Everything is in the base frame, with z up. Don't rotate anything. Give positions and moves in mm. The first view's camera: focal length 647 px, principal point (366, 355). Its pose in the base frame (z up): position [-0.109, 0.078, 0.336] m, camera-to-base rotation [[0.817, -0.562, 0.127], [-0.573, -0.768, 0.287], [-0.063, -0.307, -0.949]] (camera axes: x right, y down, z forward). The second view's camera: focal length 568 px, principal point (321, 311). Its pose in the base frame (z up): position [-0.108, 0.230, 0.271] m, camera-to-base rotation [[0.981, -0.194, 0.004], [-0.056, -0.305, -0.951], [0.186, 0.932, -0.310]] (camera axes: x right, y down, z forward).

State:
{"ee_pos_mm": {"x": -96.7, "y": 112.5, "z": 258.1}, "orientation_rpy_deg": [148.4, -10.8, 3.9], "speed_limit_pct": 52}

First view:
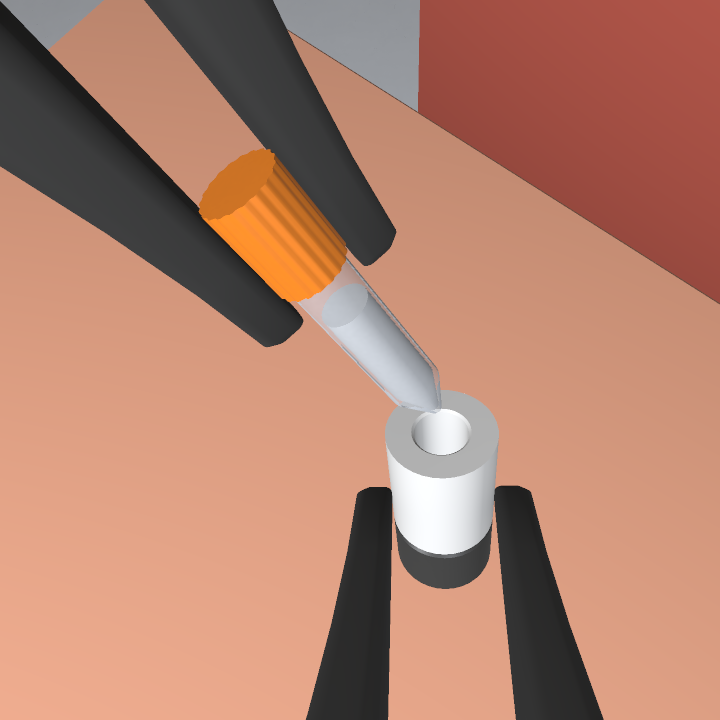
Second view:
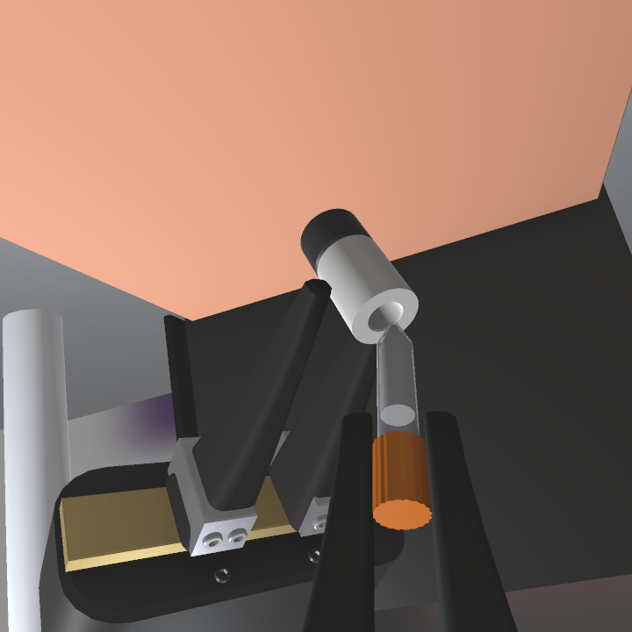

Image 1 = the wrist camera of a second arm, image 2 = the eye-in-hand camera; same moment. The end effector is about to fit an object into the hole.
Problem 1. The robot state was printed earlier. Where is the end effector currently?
{"x": -96.7, "y": 112.5, "z": 258.1}

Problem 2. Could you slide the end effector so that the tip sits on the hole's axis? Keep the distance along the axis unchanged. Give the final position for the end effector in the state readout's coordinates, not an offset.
{"x": -96.8, "y": 111.1, "z": 258.8}
